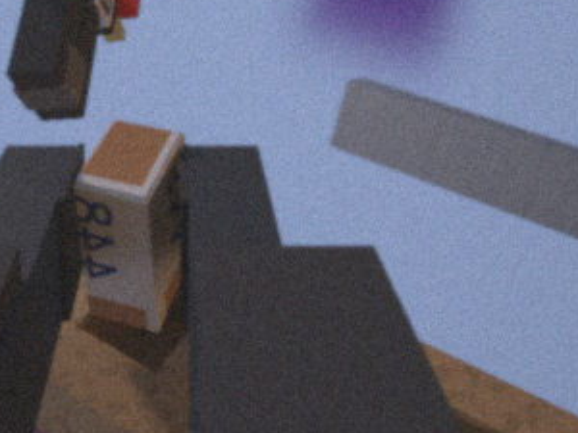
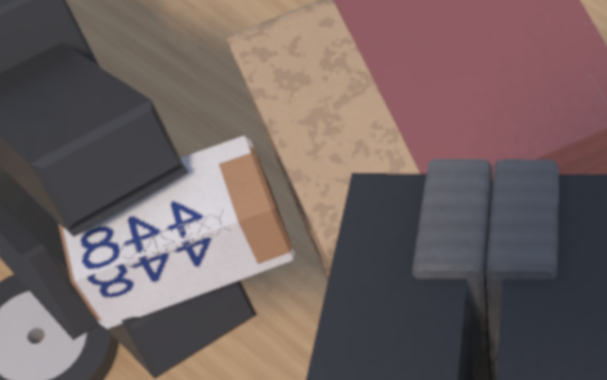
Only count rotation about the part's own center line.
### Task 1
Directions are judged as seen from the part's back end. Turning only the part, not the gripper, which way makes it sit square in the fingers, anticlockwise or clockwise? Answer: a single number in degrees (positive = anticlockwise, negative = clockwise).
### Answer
+19
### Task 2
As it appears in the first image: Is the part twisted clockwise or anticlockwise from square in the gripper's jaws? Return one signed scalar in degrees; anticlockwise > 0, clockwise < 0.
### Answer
-19
